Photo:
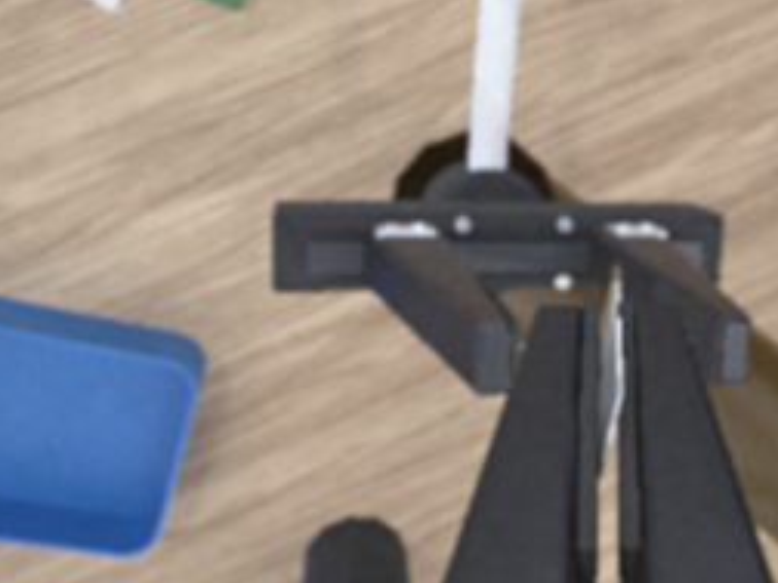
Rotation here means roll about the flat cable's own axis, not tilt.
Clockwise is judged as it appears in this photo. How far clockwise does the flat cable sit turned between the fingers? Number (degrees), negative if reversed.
12

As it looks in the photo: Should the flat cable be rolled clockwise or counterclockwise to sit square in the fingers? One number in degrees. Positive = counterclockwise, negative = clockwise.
12

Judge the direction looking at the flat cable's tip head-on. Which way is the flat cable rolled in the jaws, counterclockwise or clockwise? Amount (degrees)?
counterclockwise, 12°

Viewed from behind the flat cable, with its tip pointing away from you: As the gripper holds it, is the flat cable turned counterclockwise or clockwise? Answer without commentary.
clockwise
